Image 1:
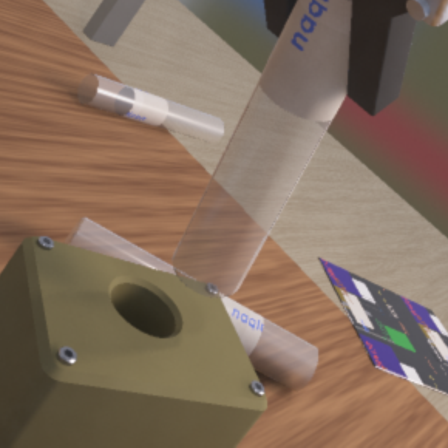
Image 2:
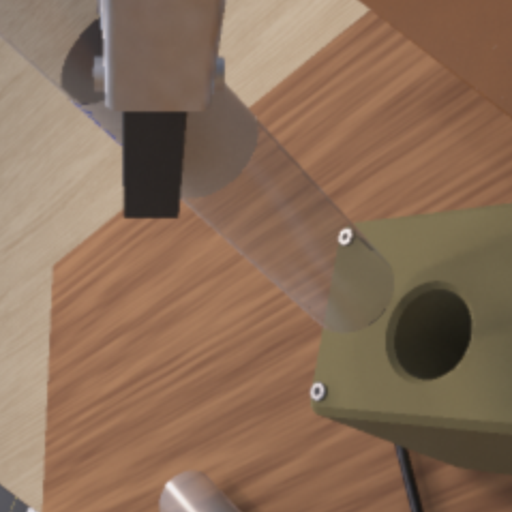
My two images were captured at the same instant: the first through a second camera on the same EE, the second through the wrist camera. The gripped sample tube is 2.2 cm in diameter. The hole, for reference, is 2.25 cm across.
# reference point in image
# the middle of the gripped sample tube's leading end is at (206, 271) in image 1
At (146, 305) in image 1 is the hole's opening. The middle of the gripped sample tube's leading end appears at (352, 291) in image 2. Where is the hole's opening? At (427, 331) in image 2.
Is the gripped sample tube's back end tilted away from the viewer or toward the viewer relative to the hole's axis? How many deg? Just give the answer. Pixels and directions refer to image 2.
12° toward
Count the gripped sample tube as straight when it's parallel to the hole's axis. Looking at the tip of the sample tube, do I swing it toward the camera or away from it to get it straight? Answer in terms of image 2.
Toward
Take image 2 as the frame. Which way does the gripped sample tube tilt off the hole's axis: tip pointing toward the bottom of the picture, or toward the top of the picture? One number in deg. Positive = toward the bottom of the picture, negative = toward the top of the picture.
+12
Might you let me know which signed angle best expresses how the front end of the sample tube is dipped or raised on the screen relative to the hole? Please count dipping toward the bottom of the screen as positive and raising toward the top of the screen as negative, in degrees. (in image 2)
+12°
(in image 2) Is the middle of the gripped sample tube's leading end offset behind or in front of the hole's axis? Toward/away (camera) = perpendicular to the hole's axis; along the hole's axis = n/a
behind
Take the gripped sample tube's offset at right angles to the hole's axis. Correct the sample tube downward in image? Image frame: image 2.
Yes
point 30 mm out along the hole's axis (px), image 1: (203, 228)
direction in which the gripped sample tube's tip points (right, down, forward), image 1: [-0.43, 0.82, 0.37]
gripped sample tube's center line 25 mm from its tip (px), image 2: (303, 242)
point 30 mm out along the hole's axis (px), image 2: (342, 291)
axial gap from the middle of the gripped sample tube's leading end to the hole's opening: 19.2 mm
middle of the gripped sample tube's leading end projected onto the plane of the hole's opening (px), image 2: (405, 316)
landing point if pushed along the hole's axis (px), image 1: (170, 319)
